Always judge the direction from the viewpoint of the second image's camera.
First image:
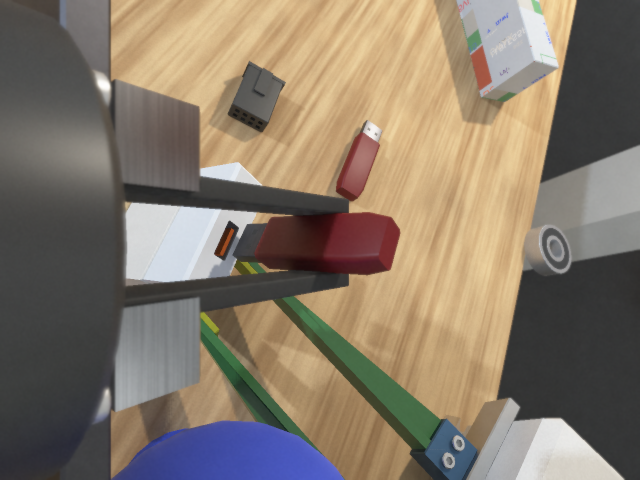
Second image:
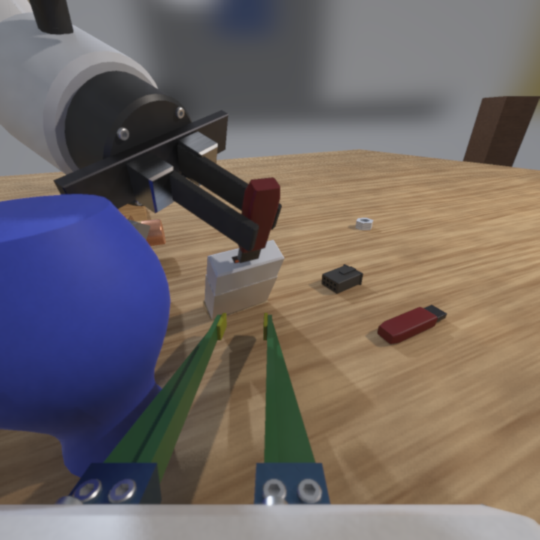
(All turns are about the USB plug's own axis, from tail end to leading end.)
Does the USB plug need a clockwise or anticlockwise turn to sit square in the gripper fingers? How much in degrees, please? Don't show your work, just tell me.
anticlockwise, 31°
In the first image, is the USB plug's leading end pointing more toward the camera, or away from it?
away
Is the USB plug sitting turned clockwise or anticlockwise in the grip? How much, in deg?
clockwise, 31°
